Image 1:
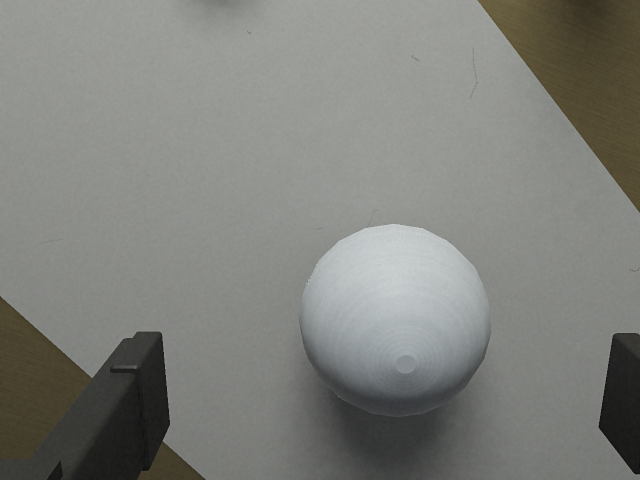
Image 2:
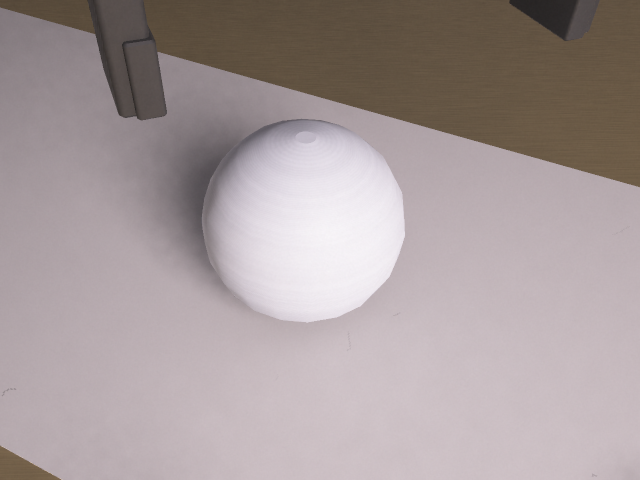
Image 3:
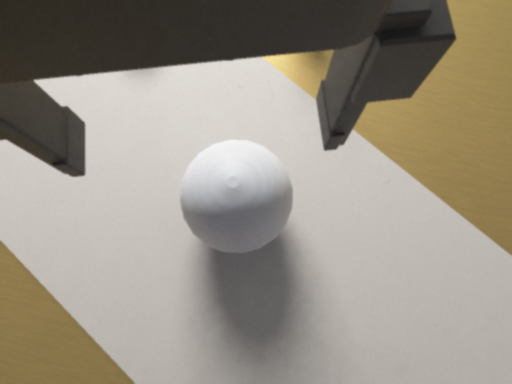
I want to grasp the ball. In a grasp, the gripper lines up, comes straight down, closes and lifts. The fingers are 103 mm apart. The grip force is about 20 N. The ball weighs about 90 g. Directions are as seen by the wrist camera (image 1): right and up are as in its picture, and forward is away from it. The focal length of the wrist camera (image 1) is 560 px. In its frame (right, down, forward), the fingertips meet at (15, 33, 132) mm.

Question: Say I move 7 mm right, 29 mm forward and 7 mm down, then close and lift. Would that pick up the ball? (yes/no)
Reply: no

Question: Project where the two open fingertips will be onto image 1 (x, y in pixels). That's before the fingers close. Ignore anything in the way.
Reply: (217, 378) and (577, 379)

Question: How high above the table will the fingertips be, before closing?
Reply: 72 mm

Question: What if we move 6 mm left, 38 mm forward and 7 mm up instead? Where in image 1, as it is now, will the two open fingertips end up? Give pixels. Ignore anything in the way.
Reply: (181, 326) and (522, 327)

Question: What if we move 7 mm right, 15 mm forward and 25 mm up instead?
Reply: (208, 270) and (600, 271)
